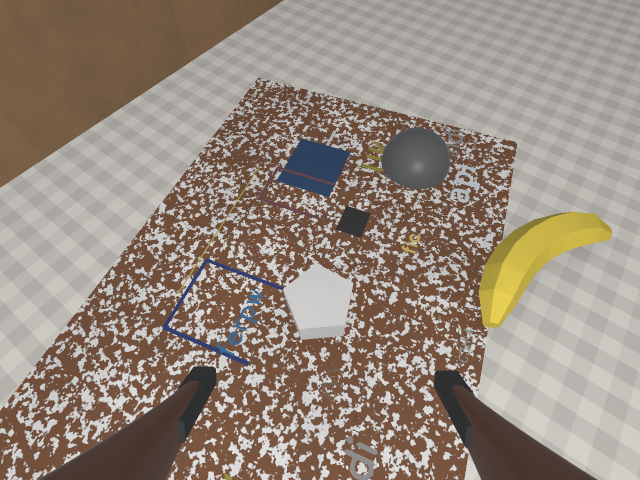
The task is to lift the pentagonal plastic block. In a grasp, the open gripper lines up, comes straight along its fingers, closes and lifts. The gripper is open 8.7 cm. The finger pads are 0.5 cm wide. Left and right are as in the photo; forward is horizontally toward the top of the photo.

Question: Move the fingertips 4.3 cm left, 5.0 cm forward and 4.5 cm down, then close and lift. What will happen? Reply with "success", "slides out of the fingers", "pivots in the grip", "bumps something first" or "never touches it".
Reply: bumps something first

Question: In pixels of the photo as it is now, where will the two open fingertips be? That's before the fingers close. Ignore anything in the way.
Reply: [177, 299] and [325, 301]

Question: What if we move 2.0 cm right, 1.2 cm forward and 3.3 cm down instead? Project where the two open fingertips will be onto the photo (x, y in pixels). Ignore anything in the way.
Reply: [277, 361] and [451, 364]

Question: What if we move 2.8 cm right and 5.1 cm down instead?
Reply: [296, 392] and [461, 394]

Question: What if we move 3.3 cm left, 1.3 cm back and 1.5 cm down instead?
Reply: [142, 414] and [349, 418]

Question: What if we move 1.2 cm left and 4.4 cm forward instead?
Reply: [204, 275] and [391, 278]
